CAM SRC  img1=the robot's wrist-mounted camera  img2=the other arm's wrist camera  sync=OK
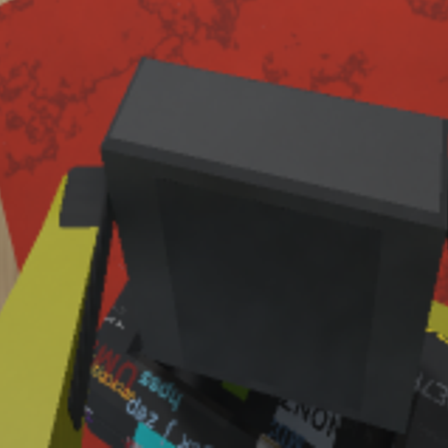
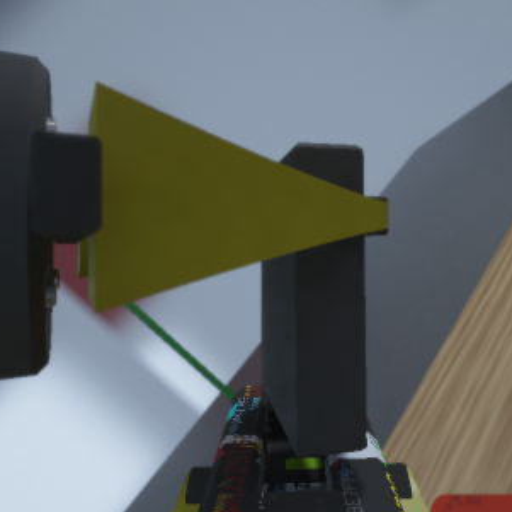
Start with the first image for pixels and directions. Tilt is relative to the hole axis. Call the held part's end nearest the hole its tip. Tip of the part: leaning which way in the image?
Right

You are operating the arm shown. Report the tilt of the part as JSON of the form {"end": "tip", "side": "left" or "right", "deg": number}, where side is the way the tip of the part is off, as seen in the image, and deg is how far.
{"end": "tip", "side": "right", "deg": 3}

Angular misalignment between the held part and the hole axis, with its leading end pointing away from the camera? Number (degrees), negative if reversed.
-1

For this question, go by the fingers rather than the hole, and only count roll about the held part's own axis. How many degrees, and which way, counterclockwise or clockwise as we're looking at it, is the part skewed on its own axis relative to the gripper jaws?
15 degrees clockwise

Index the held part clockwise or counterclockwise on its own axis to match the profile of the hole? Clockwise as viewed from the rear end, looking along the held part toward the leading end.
clockwise

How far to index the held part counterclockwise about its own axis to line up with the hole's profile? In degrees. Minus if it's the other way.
-13

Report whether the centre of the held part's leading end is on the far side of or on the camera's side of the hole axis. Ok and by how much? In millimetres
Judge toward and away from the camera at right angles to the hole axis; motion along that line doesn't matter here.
far side, 2.7 mm
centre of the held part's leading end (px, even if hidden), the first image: (279, 347)
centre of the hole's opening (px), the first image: (271, 371)
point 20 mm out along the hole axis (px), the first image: (276, 324)
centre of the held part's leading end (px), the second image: (304, 415)
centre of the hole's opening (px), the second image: (294, 429)
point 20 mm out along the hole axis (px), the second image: (293, 355)
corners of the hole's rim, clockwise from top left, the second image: (267, 393), (319, 392), (334, 485), (255, 486)
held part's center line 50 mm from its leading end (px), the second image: (302, 225)
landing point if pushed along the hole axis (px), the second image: (304, 430)
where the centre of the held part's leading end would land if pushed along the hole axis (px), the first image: (278, 355)

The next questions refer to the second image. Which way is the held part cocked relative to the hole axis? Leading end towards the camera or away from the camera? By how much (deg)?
towards, 4°

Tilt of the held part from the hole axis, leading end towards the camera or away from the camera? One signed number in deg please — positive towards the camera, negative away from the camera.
4
